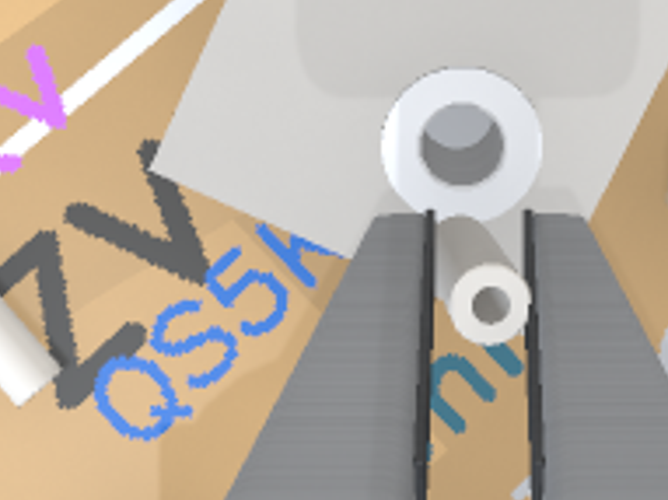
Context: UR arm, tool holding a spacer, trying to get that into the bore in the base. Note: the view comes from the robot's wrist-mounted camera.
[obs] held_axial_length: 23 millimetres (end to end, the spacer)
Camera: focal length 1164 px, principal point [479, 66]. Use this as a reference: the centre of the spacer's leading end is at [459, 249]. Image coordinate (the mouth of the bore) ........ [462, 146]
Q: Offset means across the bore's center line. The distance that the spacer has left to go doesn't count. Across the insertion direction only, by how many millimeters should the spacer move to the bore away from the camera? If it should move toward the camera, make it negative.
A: -11 mm
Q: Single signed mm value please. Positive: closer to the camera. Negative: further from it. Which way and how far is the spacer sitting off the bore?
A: -11
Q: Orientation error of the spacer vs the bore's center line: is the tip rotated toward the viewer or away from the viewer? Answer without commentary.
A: Away
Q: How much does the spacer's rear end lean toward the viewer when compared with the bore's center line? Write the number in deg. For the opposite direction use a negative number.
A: 3
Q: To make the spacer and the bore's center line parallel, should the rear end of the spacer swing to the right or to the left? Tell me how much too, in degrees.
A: Left, 7°
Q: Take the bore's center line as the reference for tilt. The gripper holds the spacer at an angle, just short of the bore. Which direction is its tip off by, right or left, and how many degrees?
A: Left, 7 degrees
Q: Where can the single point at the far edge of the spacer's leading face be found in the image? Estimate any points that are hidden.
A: [463, 283]
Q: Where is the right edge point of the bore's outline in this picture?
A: [503, 141]
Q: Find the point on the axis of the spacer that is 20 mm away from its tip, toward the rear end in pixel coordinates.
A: [486, 297]
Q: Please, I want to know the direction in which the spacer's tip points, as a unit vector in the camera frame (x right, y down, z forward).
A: [-0.15, -0.08, 0.98]
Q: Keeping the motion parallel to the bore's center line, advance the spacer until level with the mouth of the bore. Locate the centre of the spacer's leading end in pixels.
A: [457, 238]
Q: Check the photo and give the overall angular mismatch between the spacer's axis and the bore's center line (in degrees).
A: 7°
